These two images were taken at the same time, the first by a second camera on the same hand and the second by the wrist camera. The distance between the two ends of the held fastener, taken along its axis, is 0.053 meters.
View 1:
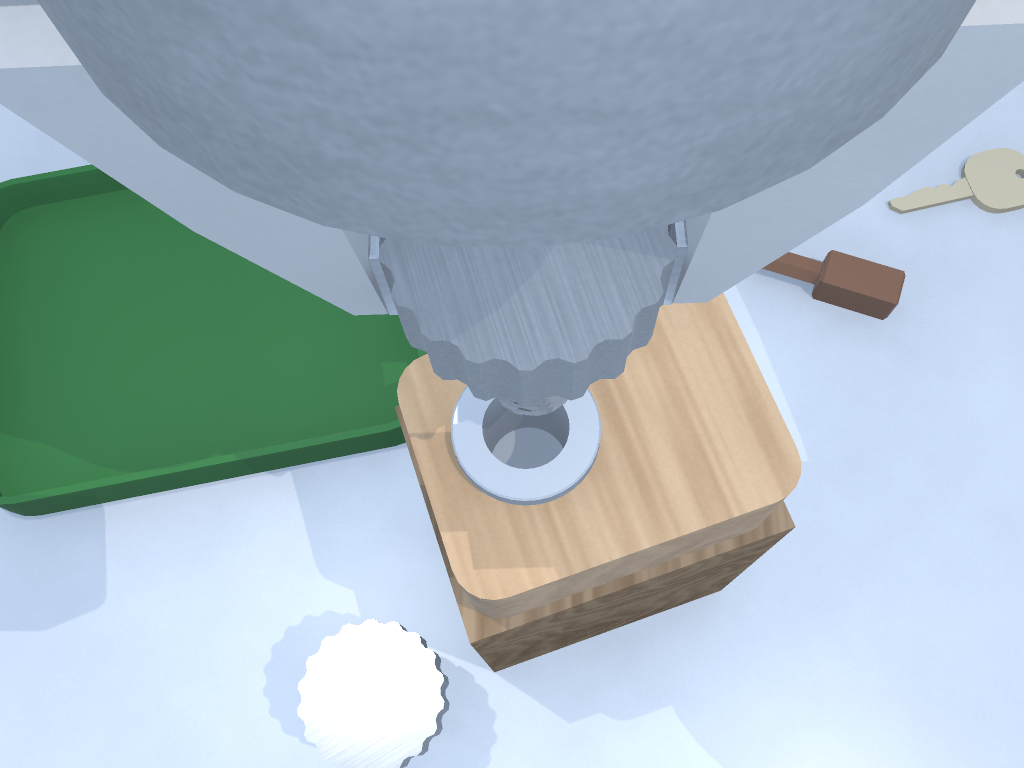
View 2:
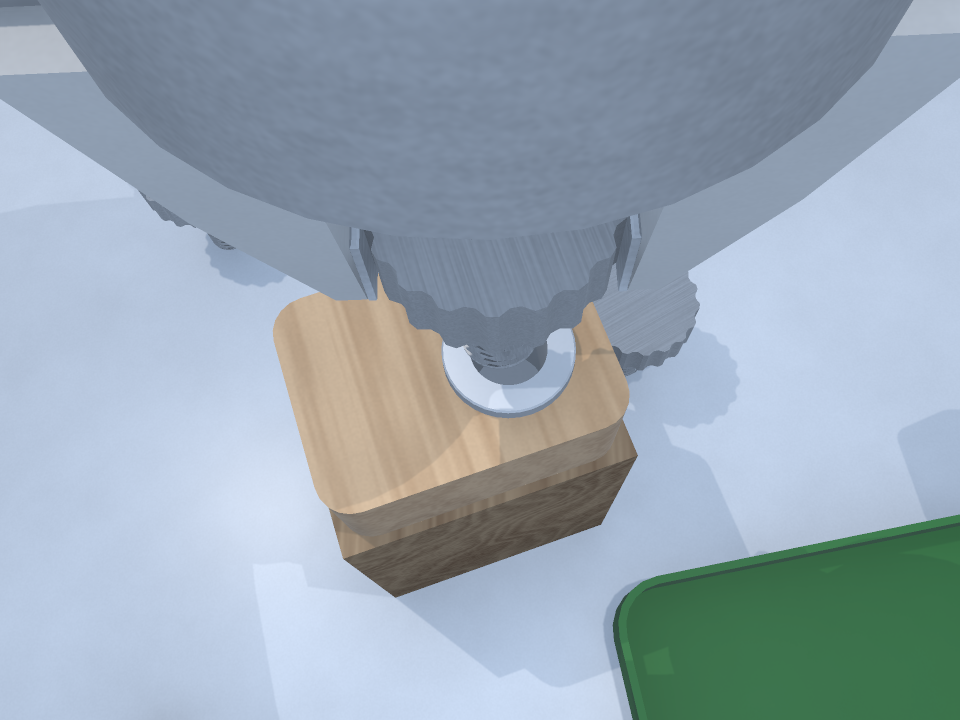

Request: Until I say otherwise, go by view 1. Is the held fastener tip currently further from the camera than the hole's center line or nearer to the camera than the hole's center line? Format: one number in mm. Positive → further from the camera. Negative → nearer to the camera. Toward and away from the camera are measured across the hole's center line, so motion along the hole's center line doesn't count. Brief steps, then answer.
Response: View 1: lower end at (533, 376), hole at (525, 426)
View 2: lower end at (499, 333), hole at (508, 348)
Let g be the gap along the axis, d the offset away from view 1's camera, and s the offset to the right in view 1
s ≈ 1.9 mm
In view 1 it looks 8.9 mm out along the axis: 0.31 g + 0.95 d - 0.02 s = 8.9
In view 2 it looks 2.9 mm out along the axis: 0.36 g - 0.93 d - 0.04 s = 2.9
Solving: g = 17.7 mm, d = 3.6 mm
Final answer: 3.6

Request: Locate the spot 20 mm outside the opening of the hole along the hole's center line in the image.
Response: (523, 391)

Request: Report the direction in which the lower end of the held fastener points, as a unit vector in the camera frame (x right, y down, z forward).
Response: [0.04, 0.35, 0.94]

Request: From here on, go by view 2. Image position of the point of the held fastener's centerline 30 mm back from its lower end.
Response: (496, 265)

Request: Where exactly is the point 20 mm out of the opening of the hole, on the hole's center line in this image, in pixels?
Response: (507, 311)

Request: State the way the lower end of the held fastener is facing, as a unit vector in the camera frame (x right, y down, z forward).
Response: [0.04, 0.35, 0.94]

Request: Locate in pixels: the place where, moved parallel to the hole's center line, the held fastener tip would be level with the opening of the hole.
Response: (500, 364)

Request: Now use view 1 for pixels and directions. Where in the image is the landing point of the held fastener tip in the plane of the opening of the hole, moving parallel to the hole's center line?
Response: (534, 408)
